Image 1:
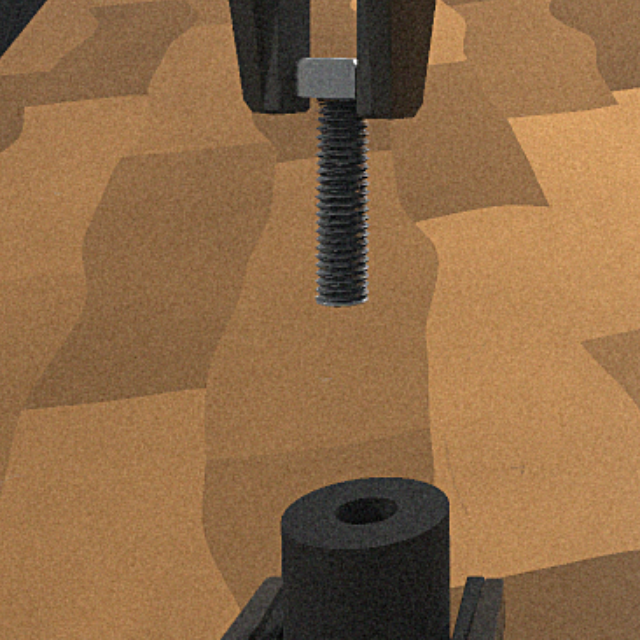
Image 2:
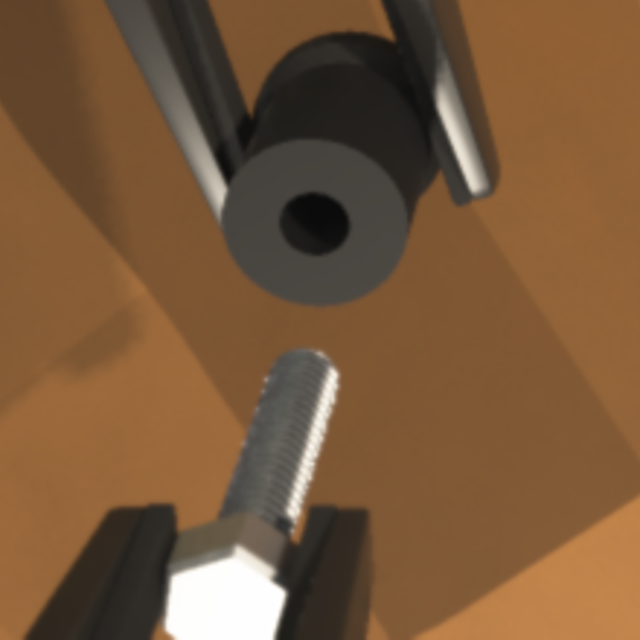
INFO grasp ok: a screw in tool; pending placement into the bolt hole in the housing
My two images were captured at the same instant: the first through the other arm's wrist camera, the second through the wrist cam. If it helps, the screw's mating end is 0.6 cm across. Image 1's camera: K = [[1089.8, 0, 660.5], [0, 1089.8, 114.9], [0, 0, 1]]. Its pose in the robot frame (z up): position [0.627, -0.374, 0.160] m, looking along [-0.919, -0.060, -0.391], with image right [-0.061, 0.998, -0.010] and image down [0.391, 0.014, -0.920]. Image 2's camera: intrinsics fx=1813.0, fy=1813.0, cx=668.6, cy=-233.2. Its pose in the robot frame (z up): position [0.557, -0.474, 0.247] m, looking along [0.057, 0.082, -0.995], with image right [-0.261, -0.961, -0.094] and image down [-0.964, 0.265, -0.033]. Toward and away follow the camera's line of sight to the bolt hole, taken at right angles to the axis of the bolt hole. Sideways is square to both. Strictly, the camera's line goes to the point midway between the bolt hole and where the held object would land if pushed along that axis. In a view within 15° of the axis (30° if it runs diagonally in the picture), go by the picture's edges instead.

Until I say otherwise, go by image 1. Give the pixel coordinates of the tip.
(342, 301)
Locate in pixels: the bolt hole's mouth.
(366, 510)
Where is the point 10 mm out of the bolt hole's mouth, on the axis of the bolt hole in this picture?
(365, 424)
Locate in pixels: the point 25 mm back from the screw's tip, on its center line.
(342, 81)
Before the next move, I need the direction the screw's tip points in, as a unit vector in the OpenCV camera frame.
[-0.02, 1.00, 0.06]
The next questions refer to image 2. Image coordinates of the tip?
(304, 375)
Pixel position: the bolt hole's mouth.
(314, 224)
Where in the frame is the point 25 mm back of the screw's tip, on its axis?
(235, 586)
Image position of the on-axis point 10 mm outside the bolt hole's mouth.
(293, 279)
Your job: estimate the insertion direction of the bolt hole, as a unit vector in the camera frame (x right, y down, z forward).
[0.01, -0.27, 0.96]
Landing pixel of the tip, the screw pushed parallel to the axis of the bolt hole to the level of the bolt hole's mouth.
(352, 234)
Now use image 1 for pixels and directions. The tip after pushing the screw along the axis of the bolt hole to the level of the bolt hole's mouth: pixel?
(345, 501)
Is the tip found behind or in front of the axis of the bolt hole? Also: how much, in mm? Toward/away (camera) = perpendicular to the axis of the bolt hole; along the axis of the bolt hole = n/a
Behind, 3.0 mm
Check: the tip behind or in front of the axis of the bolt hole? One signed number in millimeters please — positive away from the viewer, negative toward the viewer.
3.0
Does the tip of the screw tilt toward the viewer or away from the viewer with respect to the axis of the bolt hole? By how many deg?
Toward, 1°
